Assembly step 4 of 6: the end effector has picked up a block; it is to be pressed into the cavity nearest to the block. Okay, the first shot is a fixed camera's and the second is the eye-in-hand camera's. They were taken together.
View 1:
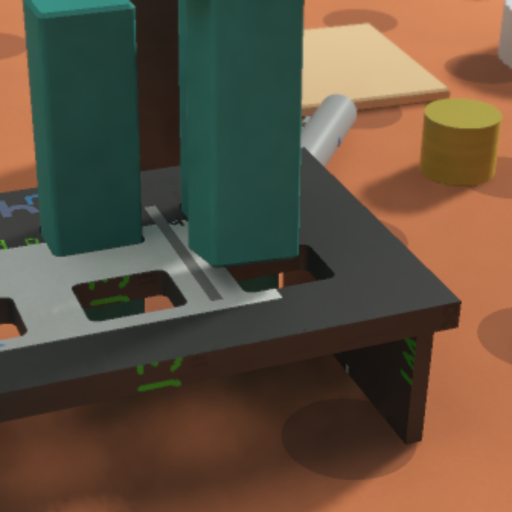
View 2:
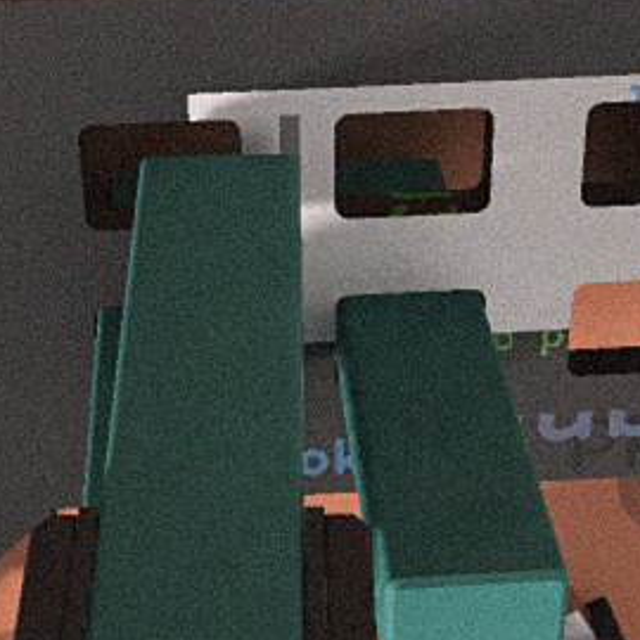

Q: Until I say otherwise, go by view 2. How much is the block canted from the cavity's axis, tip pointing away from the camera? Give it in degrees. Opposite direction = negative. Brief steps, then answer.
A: If it were straight, the block would be seen about 31° from end-on
It's seen about 42° from end-on
Its rear end leans 42 - 31 = 11° farther from the camera, so its tip points closer to the camera
=> -11

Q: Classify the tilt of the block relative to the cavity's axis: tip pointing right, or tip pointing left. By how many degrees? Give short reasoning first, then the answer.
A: Tip at (222, 195)
30 mm back along its center line: (209, 452)
If it were straight, that would be at (232, 399)
The difference has a component of 23.3 px left
At about 13.06 px/mm, that's 23.3 / 13.06 = 1.8 mm
Its rear end leans asin(1.8 / 30) = 3° that way, so its tip points right
=> 3° right

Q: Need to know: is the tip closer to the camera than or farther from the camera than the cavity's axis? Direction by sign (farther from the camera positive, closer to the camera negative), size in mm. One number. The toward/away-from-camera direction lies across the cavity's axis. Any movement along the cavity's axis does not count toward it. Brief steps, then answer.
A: View 2: tip at (222, 195), cavity at (162, 176)
View 1: tip at (242, 254), cavity at (277, 267)
Let g be the gap along the axis, d the offset away from view 2's camera, and s the offset to the right in view 2
s ≈ 5.6 mm
In view 2 it looks 1.8 mm out along the axis: 0.5 g + 0.87 d - 0.03 s = 1.8
In view 1 it looks 1.9 mm out along the axis: 0.87 g + 0.45 d - 0.18 s = 1.9
Solving: g = 3.1 mm, d = 0.5 mm
=> 0.5
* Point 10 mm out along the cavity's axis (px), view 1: (279, 209)
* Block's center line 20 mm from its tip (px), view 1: (243, 123)
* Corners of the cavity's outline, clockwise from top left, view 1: (218, 258), (307, 243), (338, 277), (245, 294)
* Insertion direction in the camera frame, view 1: [-0.02, 0.83, 0.55]
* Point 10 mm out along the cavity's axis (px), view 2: (161, 232)
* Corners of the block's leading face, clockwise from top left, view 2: (147, 158), (291, 154), (294, 231), (156, 235)
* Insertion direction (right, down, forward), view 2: [-0.06, -0.43, 0.90]
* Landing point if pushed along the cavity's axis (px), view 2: (221, 178)
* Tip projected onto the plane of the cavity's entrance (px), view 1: (242, 272)
